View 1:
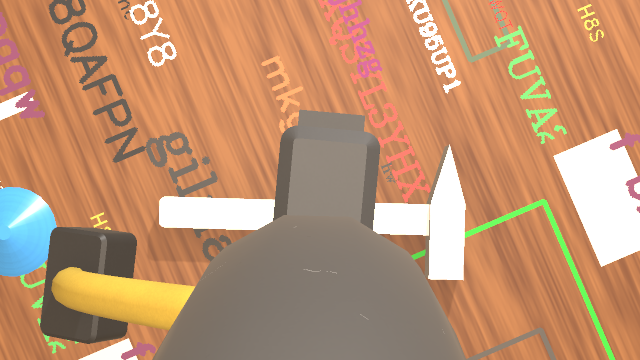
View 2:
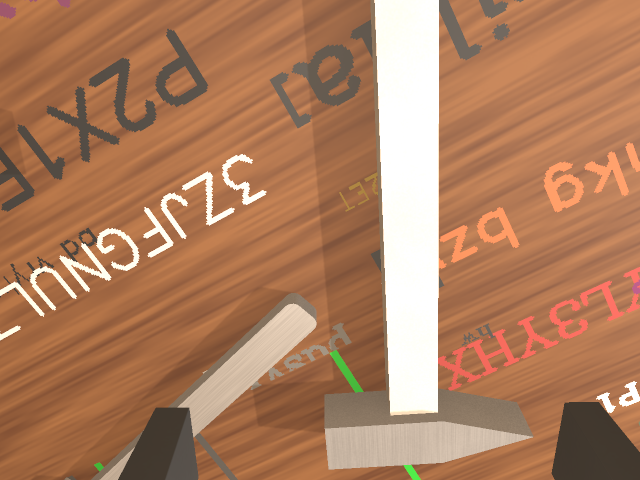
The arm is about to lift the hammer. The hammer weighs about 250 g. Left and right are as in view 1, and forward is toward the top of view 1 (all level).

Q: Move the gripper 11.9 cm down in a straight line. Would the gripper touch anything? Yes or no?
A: Yes
